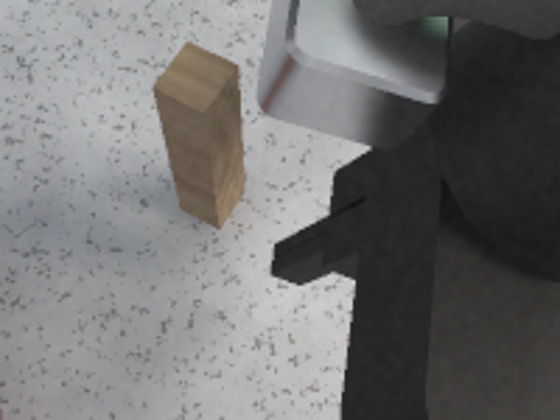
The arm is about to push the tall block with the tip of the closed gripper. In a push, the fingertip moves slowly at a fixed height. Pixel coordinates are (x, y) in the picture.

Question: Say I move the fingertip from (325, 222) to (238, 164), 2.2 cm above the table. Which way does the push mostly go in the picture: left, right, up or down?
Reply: left

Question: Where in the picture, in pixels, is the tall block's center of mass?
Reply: (205, 146)

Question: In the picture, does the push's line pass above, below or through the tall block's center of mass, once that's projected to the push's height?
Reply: Above it

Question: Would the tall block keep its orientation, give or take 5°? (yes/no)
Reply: no
